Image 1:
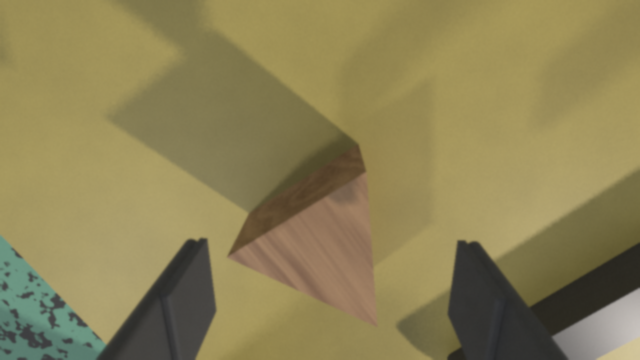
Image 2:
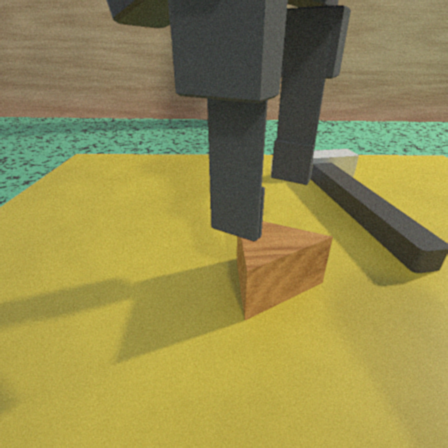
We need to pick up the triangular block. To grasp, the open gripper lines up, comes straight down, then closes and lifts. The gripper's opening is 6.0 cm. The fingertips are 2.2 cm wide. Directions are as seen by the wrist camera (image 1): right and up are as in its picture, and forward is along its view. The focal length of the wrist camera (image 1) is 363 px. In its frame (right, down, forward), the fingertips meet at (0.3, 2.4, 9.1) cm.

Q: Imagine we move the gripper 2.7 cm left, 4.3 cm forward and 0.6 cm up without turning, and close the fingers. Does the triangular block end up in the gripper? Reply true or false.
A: false
